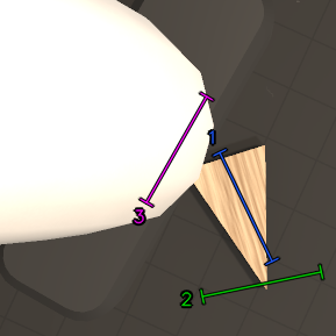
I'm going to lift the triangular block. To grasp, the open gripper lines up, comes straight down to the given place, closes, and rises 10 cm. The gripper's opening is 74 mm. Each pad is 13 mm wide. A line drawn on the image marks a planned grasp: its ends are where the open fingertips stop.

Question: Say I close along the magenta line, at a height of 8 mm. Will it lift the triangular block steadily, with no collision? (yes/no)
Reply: no
